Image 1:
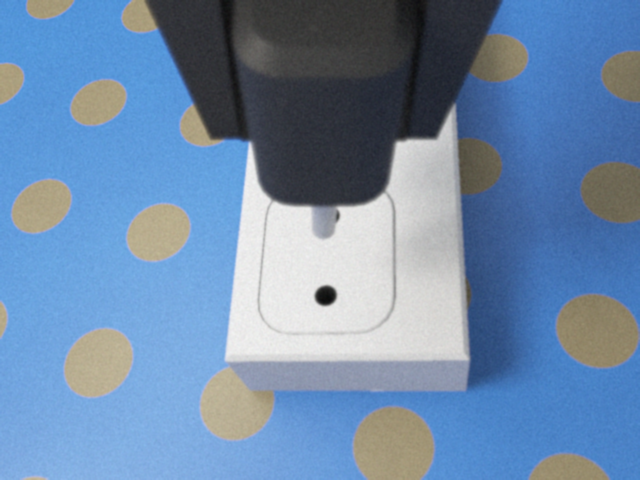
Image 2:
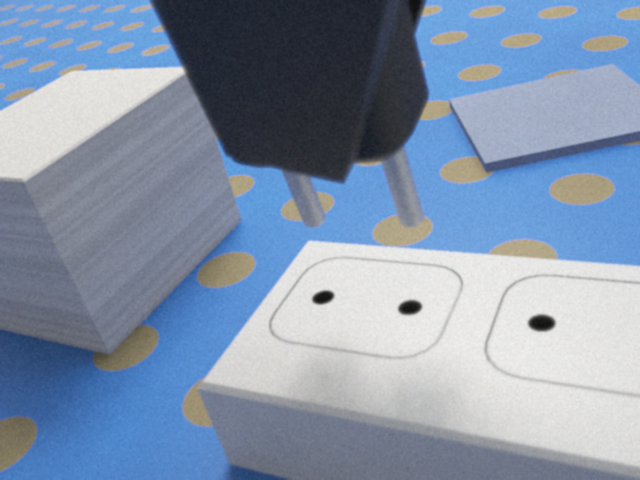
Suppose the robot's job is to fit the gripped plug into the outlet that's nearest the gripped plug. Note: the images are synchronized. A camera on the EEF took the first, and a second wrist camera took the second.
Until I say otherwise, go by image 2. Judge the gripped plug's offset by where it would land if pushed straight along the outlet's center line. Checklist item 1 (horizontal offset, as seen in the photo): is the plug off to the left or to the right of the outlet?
Right
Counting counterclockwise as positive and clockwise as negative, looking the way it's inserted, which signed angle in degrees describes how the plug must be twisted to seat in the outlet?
-2°
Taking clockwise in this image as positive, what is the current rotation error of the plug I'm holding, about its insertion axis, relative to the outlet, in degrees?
-2°
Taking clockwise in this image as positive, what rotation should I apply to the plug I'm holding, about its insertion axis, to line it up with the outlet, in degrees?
+2°
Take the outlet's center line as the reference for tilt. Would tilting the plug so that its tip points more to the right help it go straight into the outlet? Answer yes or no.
no
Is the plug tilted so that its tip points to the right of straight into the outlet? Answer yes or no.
yes
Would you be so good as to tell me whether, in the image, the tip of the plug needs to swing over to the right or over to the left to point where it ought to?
It needs to swing 6° over to the left.
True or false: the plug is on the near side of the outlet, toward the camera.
True
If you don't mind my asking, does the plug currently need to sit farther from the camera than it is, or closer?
farther
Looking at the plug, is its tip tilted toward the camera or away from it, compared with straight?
away
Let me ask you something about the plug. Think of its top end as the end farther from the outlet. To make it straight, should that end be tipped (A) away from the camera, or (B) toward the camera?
A
